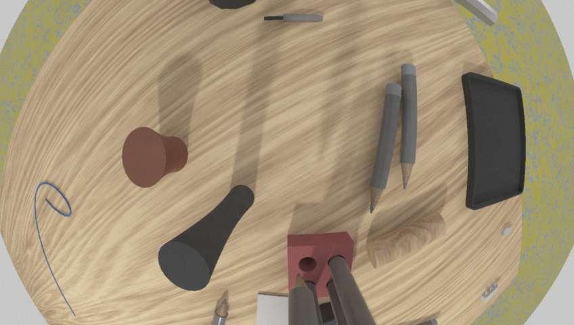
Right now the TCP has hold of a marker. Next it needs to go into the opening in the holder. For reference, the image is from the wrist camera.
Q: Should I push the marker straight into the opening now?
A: No. Move the marker 7.5 mm to the right and 12.6 mm away from the viewer. Then push it straight in.
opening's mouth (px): [307, 264]
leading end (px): [298, 273]
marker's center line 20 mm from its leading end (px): [300, 291]
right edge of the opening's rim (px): [316, 263]
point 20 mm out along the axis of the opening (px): [309, 278]
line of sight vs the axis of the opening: 33 degrees
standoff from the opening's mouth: 30.0 mm
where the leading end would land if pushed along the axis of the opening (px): [296, 253]
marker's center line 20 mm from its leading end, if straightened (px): [300, 291]
